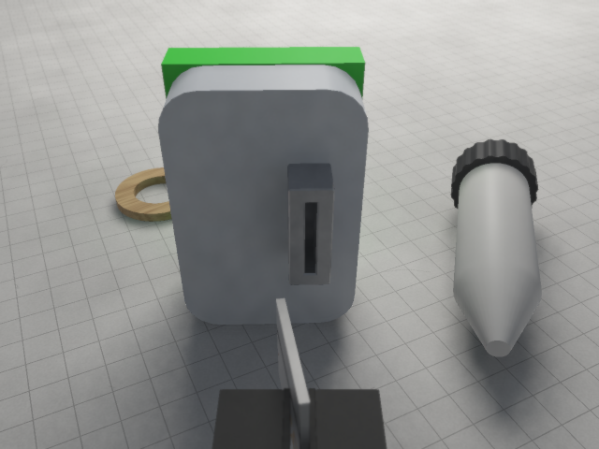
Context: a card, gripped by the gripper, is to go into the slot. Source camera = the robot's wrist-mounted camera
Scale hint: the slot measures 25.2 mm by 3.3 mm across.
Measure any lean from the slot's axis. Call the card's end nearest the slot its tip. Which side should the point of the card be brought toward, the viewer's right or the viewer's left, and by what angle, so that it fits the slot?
The viewer's right, 8.1°
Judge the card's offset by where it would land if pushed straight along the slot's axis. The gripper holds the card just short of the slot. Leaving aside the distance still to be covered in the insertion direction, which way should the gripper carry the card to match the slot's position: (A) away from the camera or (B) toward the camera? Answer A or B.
B
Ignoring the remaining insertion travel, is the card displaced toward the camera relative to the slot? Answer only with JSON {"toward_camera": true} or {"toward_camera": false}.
{"toward_camera": false}
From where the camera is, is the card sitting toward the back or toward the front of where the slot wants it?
back
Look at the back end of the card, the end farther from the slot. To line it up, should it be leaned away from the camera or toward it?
Away
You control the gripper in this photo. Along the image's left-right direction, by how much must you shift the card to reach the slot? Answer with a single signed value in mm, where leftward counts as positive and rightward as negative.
-8.8 mm
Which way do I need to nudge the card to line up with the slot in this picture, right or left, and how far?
Right, 8.8 mm
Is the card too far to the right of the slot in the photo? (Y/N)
N
